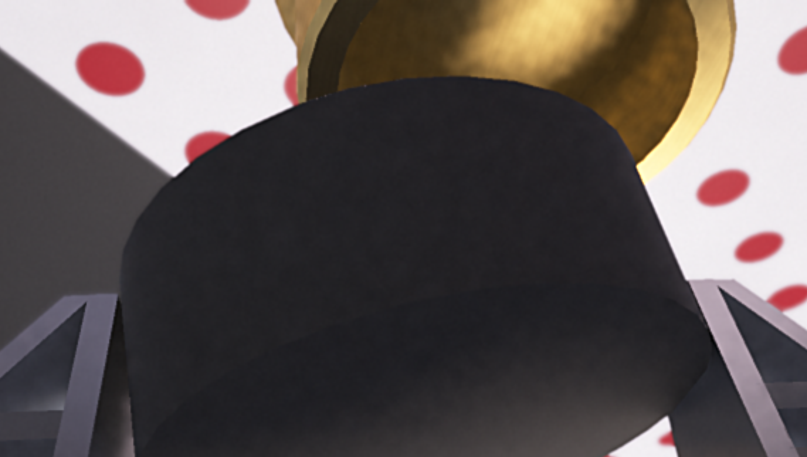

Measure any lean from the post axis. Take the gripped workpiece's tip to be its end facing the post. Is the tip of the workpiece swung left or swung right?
It's swung left.

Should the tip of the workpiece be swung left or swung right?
It should be swung right.

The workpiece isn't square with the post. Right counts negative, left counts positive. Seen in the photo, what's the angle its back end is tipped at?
-7°

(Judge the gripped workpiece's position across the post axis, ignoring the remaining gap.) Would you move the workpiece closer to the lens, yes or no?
Yes

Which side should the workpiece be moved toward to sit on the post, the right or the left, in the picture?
right

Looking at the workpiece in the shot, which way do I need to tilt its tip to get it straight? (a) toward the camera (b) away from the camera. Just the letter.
b
